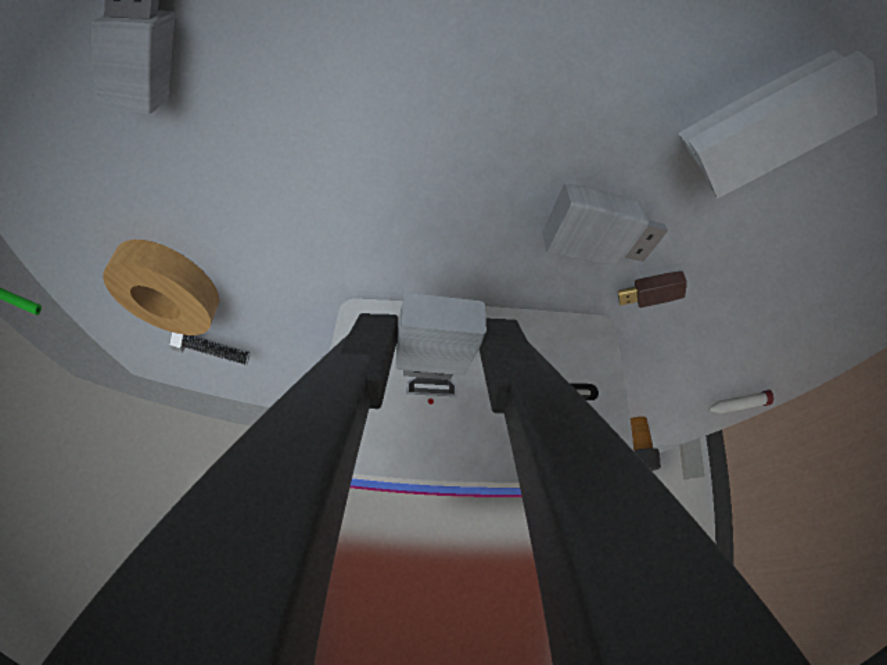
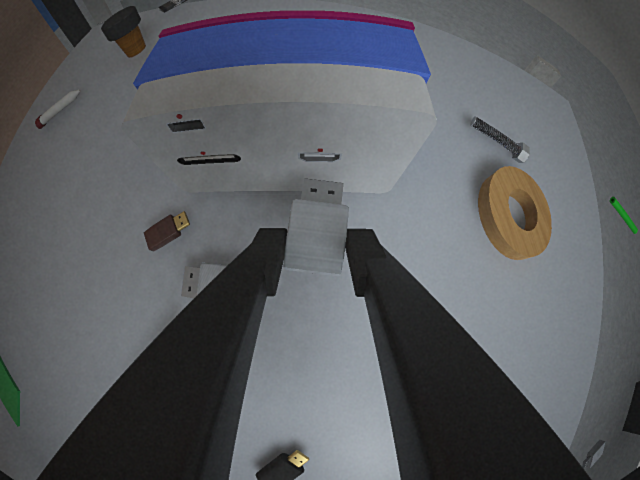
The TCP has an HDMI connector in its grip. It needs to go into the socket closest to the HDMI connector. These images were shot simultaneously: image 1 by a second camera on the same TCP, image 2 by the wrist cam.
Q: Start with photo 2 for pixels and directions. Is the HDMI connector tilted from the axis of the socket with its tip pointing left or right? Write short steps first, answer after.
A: Tip at (323, 182)
30 mm back along its center line: (313, 265)
If it were straight, that would be at (323, 266)
The difference has a component of 10.5 px left
At about 3.03 px/mm, that's 10.5 / 3.03 = 3.5 mm
Its back end leans asin(3.5 / 30) = 7° that way, so its tip points right
=> right

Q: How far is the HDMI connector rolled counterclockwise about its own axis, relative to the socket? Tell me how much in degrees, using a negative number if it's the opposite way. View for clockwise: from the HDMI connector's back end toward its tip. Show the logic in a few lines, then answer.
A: Across its tip, its midline runs from (304, 180) to (343, 185)
Matched to the socket, that would run from (304, 180) to (342, 185)
So it's rolled about 1° counterclockwise
=> 1

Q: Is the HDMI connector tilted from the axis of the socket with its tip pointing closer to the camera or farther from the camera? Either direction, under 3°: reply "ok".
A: ok
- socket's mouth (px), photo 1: (431, 385)
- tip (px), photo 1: (427, 371)
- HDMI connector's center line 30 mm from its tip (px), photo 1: (443, 318)
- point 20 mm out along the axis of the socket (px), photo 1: (432, 359)
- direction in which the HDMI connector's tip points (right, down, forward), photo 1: [-0.16, 0.49, 0.86]
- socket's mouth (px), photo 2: (319, 157)
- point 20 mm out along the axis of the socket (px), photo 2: (319, 207)
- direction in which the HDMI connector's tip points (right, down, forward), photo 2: [0.12, -0.97, 0.21]
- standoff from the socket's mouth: 10.4 mm
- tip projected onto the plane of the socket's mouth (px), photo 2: (323, 158)
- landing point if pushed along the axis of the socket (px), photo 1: (427, 383)
